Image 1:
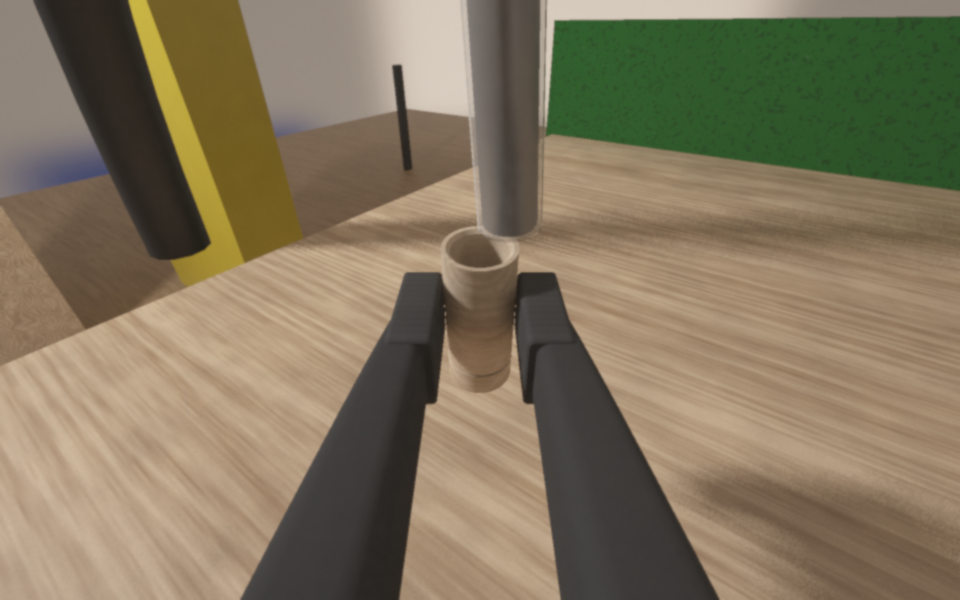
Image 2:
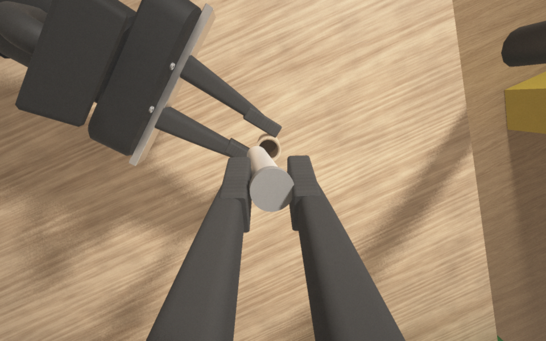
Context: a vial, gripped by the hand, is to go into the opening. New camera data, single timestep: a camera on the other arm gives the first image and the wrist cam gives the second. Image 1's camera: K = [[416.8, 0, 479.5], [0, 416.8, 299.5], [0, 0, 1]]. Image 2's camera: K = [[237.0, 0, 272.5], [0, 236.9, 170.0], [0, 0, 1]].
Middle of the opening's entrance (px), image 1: [479, 247]
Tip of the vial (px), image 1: [510, 228]
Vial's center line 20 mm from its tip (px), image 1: [507, 142]
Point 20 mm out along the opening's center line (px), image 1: [479, 175]
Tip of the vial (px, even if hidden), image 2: [256, 155]
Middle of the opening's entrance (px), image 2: [268, 150]
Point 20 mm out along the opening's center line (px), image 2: [268, 154]
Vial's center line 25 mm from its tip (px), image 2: [259, 161]
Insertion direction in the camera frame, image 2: [-0.02, -0.23, 0.97]
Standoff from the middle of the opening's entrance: 0.9 cm
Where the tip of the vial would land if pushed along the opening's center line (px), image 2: [257, 153]
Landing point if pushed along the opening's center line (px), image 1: [508, 260]
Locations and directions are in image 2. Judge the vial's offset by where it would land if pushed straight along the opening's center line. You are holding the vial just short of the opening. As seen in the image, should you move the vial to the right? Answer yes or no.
Yes
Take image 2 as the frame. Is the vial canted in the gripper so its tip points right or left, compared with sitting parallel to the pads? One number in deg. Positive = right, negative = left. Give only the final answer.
-7
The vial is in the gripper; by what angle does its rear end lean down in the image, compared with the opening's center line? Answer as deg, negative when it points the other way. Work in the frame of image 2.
-1
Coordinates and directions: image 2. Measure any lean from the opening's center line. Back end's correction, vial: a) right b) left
b
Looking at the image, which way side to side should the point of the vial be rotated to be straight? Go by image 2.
Right
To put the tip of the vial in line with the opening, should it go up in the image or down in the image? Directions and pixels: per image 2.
Up
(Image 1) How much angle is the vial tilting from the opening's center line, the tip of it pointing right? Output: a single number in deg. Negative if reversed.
4
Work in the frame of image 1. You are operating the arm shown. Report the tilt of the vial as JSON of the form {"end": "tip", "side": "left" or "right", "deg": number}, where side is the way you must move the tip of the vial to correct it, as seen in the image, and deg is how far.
{"end": "tip", "side": "left", "deg": 4}
